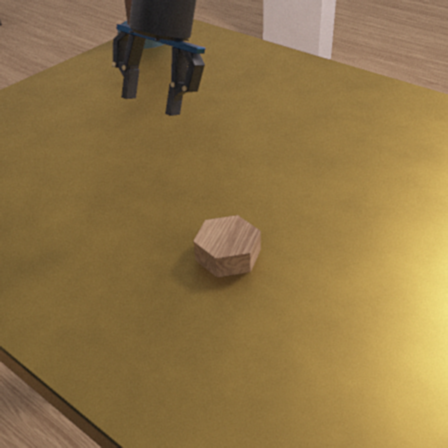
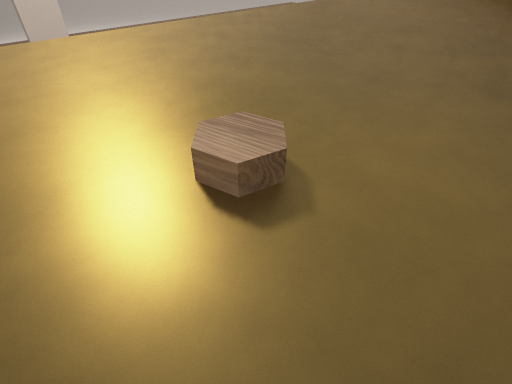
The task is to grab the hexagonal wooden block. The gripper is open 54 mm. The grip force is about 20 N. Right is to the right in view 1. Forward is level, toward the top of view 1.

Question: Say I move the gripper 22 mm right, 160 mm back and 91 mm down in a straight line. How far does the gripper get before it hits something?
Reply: All the way
